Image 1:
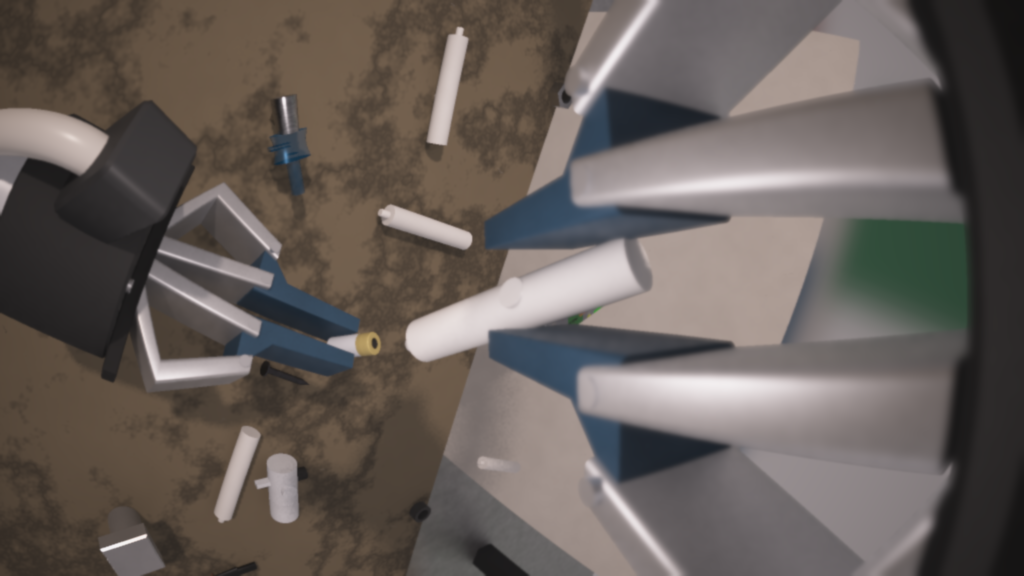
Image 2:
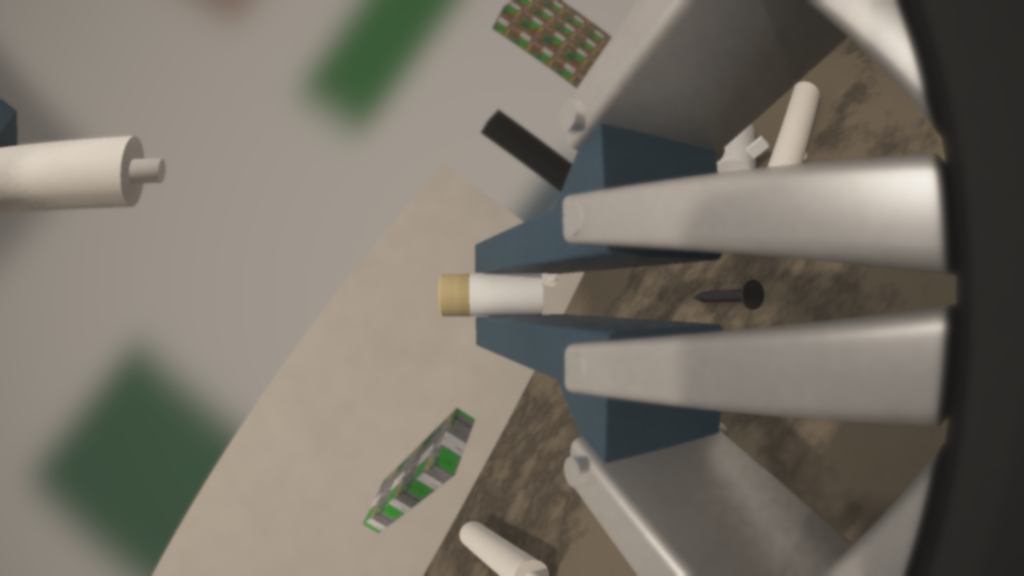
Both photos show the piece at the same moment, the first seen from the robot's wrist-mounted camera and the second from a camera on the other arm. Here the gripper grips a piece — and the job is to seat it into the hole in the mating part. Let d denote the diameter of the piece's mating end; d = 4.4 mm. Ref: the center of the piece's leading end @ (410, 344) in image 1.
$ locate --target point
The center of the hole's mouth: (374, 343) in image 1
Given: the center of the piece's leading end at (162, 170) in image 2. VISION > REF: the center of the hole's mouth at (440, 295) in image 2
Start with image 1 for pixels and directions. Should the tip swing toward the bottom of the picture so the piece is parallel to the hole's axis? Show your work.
Tip at (410, 344)
50 mm back along its center line: (543, 296)
If it were straight, that would be at (574, 324)
The difference has a component of 30.0 px toward the top of the picture
At about 3.99 px/mm, that's 30.0 / 3.99 = 7.5 mm
Its tail end leans asin(7.5 / 50) = 9° that way, so its tip points toward the bottom of the picture
Final answer: No
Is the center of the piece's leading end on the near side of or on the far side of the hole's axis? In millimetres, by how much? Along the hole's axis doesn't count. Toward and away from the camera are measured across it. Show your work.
Image 1: tip at (410, 344), hole at (374, 343)
Image 2: tip at (162, 170), hole at (440, 295)
Let g be the gap along the axis, d the offset away from image 1's camera, and s the offset downward in image 1
s ≈ 2.1 mm
In image 1 it looks 10.9 mm out along the axis: 0.82 g + 0.57 d = 10.9
In image 2 it looks 51.4 mm out along the axis: 0.99 g - 0.09 d - 0.04 s = 51.4
Solving: g = 47.5 mm, d = -49.2 mm
Final answer: 49.2 mm to the near side
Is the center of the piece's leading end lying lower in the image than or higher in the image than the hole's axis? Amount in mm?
2.1 mm lower
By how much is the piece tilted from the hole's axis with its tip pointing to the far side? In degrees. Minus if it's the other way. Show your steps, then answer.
If it were straight, the piece would be seen about 60° from end-on
It's seen about 41° from end-on
Its tail end leans 60 - 41 = 19° to the near side, so its tip points to the far side
Final answer: 19
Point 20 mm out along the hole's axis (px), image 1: (413, 338)
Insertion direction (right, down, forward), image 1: [-0.95, 0.14, 0.29]
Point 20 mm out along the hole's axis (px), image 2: (360, 296)
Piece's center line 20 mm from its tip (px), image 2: (72, 174)
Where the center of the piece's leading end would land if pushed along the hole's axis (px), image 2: (412, 144)
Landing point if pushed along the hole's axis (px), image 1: (298, 357)
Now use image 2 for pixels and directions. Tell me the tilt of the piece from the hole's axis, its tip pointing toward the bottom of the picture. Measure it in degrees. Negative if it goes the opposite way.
3
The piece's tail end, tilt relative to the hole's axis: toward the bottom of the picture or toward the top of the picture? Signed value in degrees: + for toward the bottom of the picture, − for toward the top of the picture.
-3
